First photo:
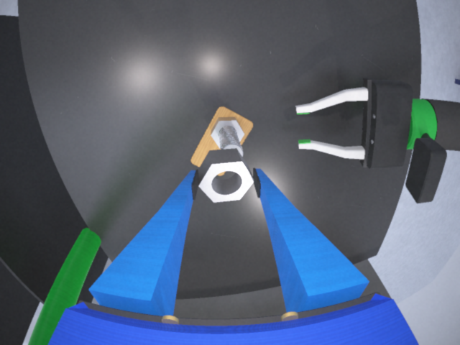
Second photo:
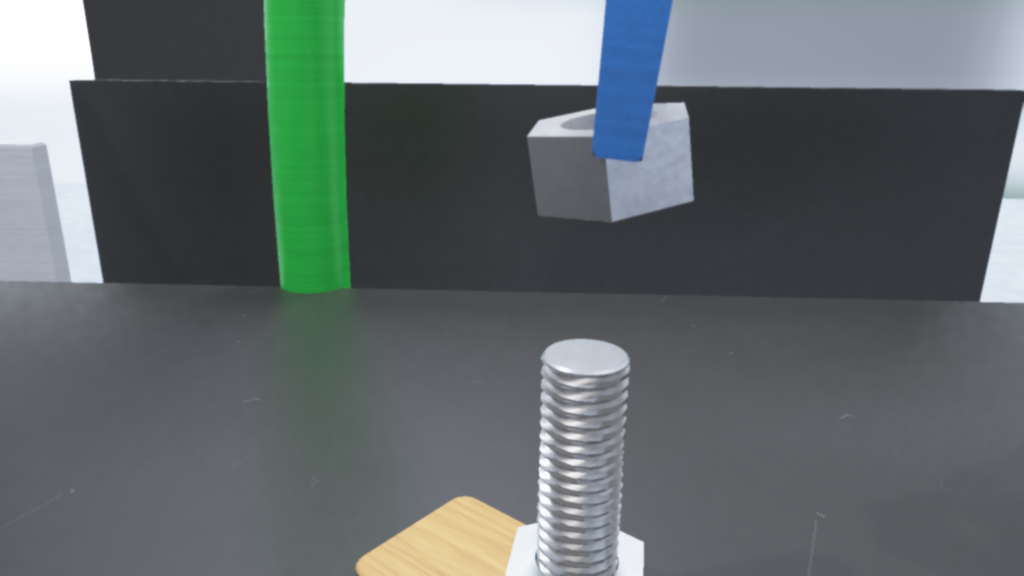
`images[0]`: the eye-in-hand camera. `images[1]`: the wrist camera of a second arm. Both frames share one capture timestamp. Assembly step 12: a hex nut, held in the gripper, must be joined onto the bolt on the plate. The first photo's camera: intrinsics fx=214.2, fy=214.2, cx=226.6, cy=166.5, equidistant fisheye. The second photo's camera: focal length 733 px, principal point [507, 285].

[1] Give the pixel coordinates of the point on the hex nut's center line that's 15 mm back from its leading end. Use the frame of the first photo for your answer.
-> [225, 179]
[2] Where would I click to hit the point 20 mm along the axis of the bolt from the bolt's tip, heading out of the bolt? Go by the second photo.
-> [589, 282]
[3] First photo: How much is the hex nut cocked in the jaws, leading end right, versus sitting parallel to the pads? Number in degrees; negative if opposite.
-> -8
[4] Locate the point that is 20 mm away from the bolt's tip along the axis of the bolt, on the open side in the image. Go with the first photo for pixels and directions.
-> [234, 162]
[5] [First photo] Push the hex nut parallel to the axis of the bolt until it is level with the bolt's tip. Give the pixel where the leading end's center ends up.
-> [221, 150]
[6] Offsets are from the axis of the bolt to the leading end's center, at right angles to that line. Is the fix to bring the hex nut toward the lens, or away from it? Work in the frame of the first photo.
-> Away from the lens, 6.9 mm.
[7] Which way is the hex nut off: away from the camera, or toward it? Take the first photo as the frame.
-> toward
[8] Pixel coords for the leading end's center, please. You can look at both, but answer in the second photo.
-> [615, 197]
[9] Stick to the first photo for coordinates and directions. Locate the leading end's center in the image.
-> [223, 168]
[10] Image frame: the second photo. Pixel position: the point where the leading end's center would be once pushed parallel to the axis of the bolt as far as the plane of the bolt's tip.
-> [607, 339]
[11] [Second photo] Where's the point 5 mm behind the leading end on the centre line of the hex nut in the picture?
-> [613, 178]
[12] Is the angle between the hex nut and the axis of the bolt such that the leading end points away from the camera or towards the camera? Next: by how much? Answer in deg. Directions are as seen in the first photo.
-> 9 degrees towards
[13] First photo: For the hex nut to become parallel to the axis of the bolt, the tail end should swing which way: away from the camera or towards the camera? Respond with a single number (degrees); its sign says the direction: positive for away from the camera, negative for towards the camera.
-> -9
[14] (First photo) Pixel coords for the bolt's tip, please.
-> [232, 154]
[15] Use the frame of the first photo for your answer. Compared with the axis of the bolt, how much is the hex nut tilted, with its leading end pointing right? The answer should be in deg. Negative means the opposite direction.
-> -4
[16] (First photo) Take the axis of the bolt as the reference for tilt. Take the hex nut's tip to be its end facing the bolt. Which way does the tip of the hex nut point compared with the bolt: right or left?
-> Left
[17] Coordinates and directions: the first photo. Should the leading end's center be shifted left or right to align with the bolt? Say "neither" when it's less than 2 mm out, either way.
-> Right
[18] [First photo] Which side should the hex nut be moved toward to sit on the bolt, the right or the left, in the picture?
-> right
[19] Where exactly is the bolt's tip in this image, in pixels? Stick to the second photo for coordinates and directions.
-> [585, 354]
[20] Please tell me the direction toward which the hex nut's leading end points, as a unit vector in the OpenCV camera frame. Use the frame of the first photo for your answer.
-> [-0.16, -0.57, 0.81]
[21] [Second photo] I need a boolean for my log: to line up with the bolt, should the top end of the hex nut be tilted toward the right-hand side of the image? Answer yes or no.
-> yes
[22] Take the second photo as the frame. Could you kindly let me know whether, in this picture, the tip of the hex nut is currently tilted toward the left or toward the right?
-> The tip is tilted toward the right.
